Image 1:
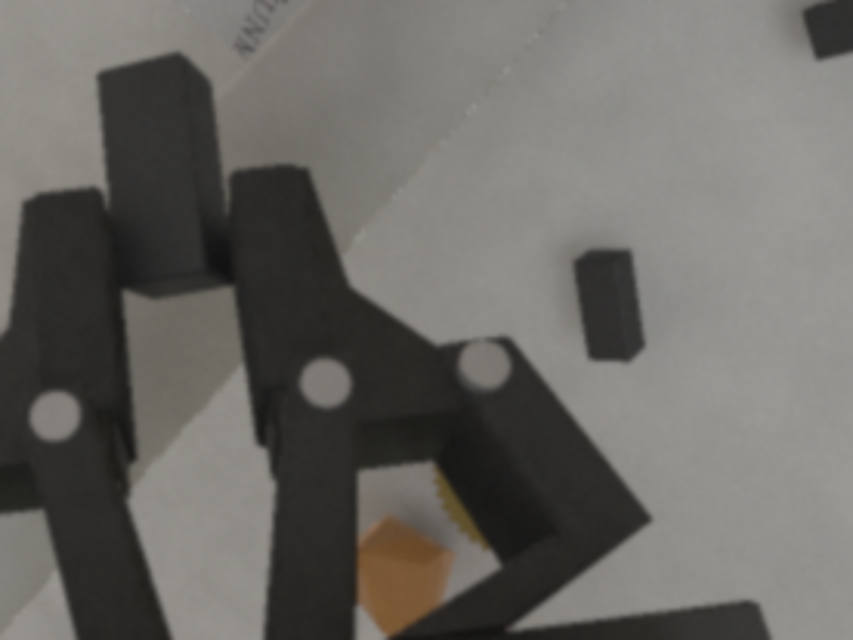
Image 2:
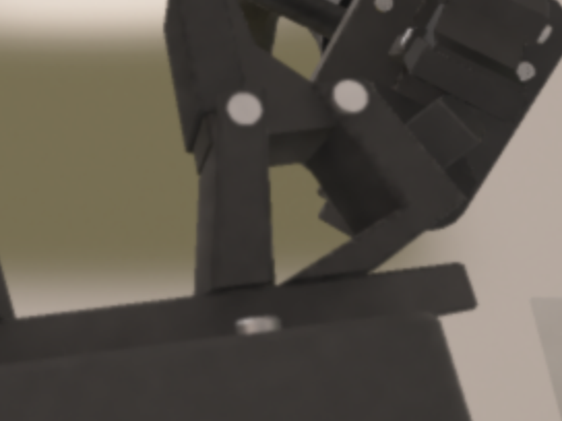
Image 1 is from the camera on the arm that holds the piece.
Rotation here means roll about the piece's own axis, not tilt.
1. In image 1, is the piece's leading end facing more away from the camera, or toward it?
away

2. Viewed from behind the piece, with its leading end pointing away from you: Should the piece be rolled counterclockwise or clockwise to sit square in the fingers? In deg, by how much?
20 deg clockwise

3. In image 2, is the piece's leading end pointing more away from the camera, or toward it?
toward

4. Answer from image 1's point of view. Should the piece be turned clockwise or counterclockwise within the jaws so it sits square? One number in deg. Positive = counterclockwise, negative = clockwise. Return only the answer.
-20

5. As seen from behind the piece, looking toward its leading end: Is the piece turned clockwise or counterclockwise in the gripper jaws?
counterclockwise
